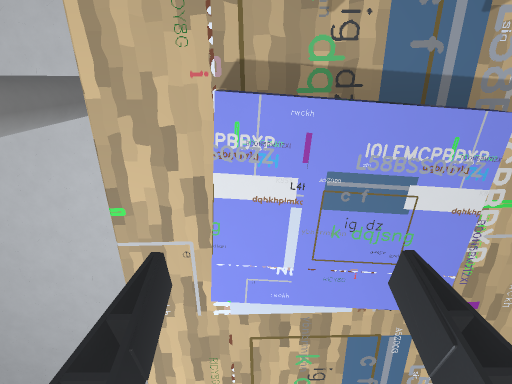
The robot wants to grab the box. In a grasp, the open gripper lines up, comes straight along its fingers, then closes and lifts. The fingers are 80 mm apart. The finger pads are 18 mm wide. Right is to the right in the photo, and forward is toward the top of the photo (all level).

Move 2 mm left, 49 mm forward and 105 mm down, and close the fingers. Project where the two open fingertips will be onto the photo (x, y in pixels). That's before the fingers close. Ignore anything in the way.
[200, 100] and [328, 100]

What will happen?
The fingers miss it, and close on air.

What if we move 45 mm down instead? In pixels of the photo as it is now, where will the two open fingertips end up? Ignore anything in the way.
[192, 213] and [353, 212]

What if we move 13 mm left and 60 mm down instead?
[174, 201] and [321, 200]

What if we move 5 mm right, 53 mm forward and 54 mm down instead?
[197, 101] and [371, 100]

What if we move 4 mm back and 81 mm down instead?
[204, 193] and [334, 193]
